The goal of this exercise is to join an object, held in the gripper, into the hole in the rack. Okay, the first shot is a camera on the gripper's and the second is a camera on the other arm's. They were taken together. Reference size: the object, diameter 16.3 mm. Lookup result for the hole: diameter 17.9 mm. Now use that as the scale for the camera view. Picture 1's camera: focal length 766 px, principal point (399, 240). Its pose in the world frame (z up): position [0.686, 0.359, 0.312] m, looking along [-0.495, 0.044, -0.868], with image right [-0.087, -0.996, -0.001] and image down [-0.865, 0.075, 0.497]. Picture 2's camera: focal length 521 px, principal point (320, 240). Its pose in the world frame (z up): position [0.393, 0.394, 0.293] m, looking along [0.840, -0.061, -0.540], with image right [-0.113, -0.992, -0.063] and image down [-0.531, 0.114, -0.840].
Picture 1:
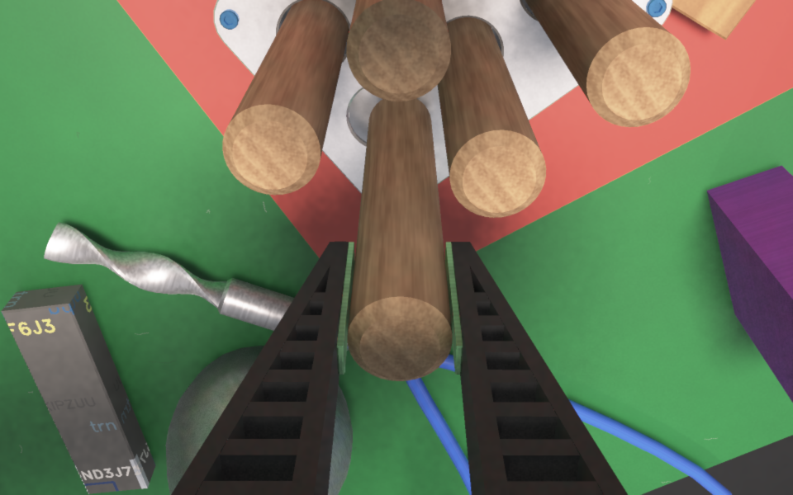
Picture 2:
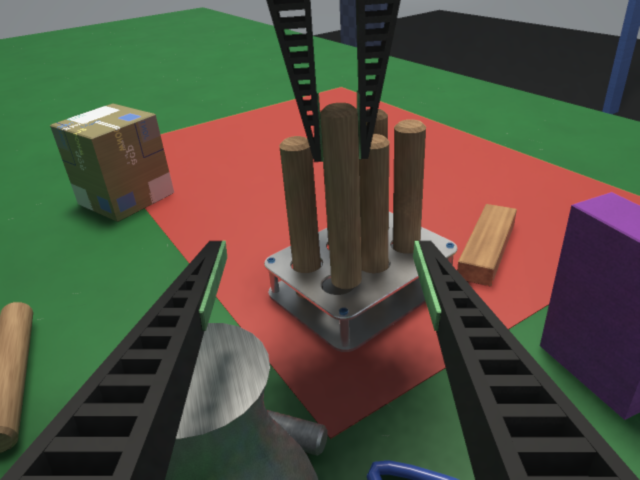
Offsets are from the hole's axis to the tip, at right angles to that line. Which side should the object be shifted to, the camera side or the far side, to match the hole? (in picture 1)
The camera side, 0.6 mm.

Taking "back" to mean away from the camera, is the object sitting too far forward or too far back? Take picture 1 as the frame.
too far back
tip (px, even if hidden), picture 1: (400, 121)
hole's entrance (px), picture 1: (382, 117)
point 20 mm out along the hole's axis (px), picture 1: (380, 146)
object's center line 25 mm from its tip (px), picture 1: (400, 160)
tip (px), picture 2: (346, 282)
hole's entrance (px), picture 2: (338, 283)
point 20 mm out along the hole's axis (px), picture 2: (336, 253)
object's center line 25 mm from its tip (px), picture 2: (344, 243)
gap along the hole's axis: 1.3 mm
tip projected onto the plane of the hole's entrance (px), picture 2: (346, 284)
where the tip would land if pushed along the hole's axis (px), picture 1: (400, 119)
